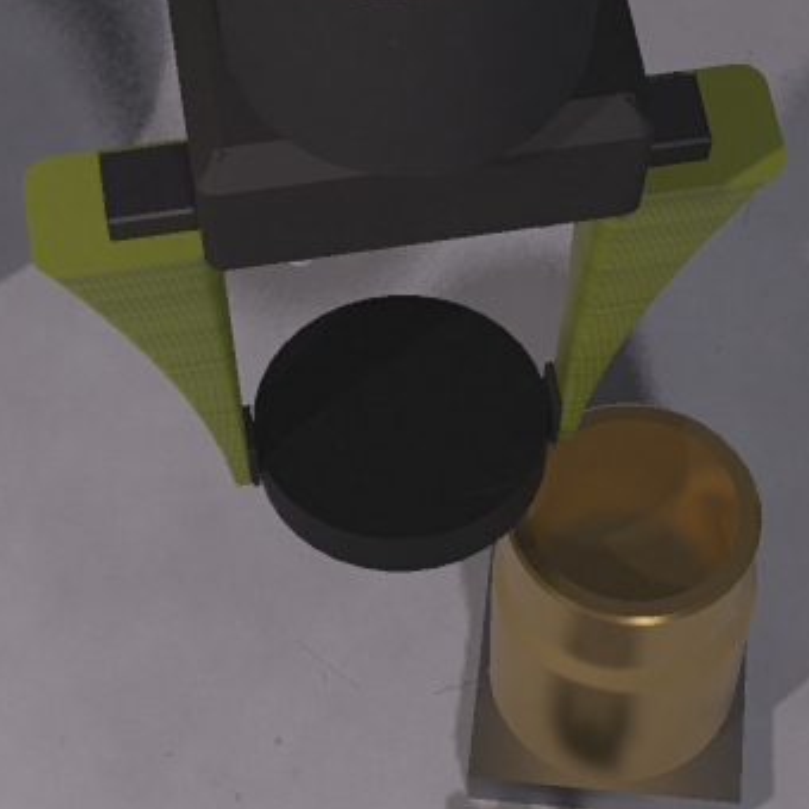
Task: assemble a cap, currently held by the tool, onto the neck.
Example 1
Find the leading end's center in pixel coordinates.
(402, 448)

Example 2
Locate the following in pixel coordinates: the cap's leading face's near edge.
(391, 572)

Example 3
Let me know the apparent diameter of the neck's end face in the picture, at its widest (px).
247 px

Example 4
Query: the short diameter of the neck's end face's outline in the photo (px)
210 px

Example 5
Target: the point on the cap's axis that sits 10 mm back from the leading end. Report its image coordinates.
(400, 417)

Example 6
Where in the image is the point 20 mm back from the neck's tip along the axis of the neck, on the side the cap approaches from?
(640, 453)

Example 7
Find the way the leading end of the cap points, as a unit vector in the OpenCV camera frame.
[0.04, 0.55, 0.83]

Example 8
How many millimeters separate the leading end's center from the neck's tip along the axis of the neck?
24.4 mm

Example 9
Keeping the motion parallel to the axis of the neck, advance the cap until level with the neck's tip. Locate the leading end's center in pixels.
(404, 515)

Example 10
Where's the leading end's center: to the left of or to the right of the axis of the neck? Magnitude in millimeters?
Left, 43.6 mm

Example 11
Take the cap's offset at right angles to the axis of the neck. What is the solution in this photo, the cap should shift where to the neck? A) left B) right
B

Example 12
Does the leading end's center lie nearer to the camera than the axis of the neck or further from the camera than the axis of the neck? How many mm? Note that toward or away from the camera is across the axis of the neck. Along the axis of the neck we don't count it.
Nearer, 4.1 mm

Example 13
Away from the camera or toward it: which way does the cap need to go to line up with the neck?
away

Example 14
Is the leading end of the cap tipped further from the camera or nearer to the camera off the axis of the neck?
Nearer

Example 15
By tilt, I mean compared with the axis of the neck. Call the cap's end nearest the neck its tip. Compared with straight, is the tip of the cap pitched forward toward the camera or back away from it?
The tip is pitched forward toward the camera.
